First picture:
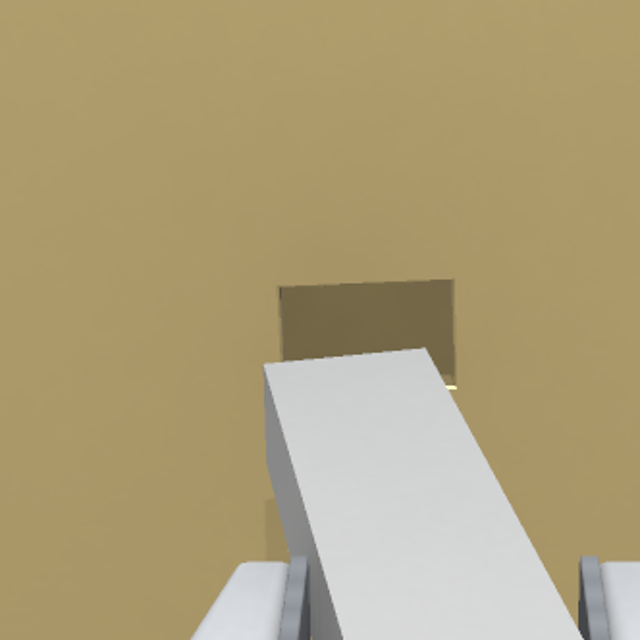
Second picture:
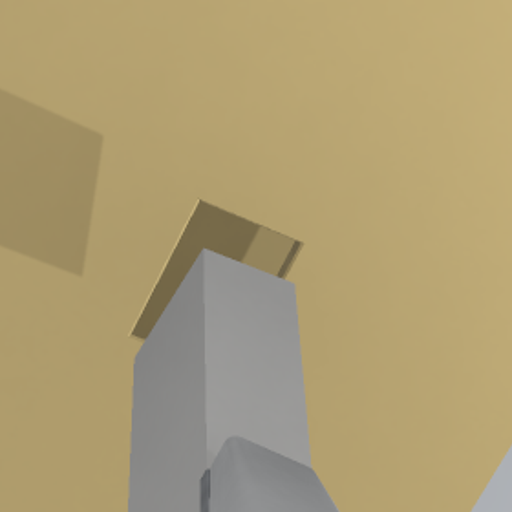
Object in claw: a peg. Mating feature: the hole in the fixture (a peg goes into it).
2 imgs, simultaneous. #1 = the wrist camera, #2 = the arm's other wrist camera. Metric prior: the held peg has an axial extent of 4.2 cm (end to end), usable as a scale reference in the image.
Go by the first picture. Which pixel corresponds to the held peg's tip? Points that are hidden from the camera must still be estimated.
(346, 405)
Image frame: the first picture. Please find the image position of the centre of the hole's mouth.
(367, 338)
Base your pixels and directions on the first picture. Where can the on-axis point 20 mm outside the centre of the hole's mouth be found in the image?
(368, 492)
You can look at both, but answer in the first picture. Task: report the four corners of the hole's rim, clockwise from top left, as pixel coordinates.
(279, 288), (452, 281), (454, 386), (284, 394)
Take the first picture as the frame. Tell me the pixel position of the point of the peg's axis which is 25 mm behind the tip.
(422, 600)
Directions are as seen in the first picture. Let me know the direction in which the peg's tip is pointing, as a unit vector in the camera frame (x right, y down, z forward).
[-0.22, -0.15, 0.96]
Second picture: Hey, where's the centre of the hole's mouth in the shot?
(215, 290)
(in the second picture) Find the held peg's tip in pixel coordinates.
(213, 321)
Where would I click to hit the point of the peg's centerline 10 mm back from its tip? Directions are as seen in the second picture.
(215, 426)
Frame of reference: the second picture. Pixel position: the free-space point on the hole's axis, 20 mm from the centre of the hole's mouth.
(220, 448)
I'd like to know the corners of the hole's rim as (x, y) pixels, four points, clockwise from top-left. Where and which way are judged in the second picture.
(199, 201), (301, 244), (230, 375), (130, 335)
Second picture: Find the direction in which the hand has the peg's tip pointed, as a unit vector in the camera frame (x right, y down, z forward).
[0.00, -0.49, 0.87]
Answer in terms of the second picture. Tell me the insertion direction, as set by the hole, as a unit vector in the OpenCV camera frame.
[0.00, -0.32, 0.95]
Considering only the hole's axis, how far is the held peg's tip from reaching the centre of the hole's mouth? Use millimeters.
8 mm
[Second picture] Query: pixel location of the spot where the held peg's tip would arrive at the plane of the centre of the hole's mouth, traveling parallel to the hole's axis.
(211, 268)
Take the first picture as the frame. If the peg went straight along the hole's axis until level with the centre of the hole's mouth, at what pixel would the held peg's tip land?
(347, 352)
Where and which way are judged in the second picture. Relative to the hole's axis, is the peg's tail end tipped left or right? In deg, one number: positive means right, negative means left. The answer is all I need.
0
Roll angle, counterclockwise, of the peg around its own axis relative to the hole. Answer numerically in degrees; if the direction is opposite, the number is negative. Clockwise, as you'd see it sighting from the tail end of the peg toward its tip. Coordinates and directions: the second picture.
-1
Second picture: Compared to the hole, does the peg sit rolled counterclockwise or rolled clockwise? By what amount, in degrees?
clockwise, 1 degree
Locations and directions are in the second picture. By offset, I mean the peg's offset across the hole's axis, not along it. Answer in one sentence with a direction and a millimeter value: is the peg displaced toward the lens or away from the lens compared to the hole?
It is displaced 2 mm toward the lens.
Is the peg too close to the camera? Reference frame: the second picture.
Yes.
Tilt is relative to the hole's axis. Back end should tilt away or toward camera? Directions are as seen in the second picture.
toward
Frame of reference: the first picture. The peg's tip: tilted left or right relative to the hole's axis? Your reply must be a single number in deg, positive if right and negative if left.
-10
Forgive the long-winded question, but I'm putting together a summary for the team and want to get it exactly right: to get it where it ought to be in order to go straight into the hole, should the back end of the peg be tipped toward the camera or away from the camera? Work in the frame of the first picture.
Away
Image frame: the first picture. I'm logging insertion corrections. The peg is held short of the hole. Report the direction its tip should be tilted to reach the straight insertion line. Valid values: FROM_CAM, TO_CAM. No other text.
TO_CAM
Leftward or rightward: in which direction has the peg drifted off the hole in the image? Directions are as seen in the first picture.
Leftward
